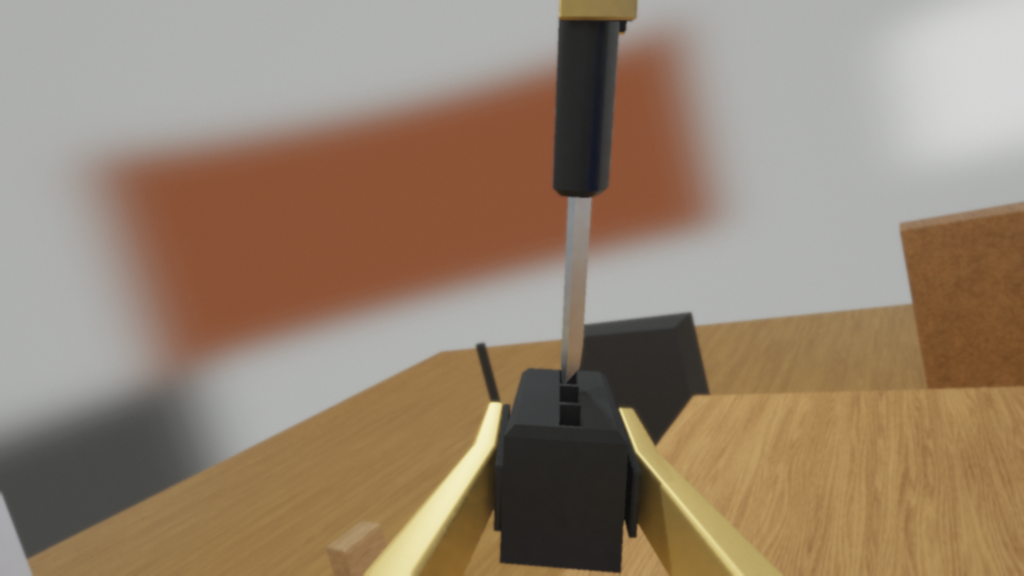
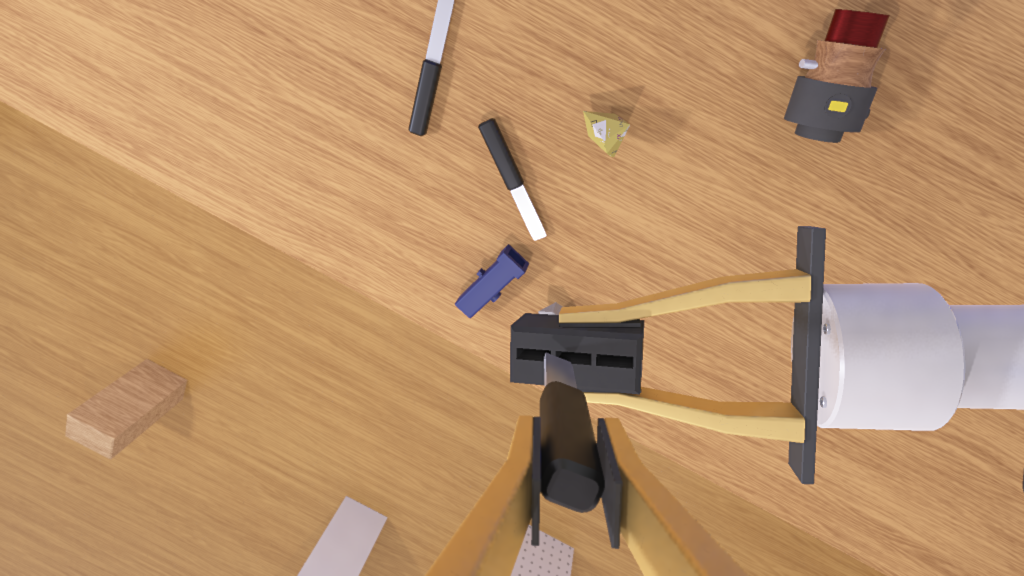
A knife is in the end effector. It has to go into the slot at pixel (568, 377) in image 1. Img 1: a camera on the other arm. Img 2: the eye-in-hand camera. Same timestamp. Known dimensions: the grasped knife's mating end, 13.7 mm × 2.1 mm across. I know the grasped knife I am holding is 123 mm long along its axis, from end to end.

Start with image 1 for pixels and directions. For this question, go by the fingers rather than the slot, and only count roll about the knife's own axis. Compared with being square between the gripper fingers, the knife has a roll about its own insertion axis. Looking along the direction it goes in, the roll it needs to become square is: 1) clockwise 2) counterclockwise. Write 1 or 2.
2
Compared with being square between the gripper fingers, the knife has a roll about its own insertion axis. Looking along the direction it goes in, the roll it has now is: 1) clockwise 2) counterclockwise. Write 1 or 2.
1
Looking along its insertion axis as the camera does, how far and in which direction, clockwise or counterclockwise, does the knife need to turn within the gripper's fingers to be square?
It needs to turn 21° counterclockwise in the fingers.
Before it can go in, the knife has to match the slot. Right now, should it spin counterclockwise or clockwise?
counterclockwise
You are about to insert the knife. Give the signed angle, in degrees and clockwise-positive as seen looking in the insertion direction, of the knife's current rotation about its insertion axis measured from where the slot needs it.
+21°
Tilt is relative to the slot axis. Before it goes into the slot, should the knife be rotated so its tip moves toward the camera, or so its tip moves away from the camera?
It should be rotated so its tip moves toward the camera.
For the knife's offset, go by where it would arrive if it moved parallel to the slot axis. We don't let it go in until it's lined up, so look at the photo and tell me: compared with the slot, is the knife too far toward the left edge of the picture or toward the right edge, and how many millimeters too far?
Toward the right edge, 0.7 mm
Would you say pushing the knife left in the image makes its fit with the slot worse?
No
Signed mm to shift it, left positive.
0.7 mm
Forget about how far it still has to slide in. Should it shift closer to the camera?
No
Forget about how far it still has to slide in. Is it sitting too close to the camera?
Yes
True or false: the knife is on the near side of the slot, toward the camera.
True
